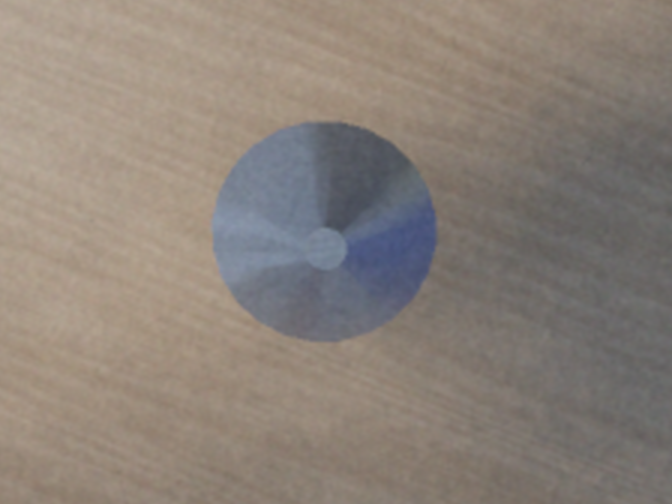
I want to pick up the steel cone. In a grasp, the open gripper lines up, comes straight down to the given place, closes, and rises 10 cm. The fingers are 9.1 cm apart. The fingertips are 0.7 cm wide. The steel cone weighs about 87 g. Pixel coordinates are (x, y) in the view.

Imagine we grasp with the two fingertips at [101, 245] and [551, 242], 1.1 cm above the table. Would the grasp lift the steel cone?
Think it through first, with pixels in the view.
Way in: clear.
The fingers overlap it by 0.5 cm from their tips.
They meet a corner or a slope.
That's too steep for friction to hold.
Answer: No.
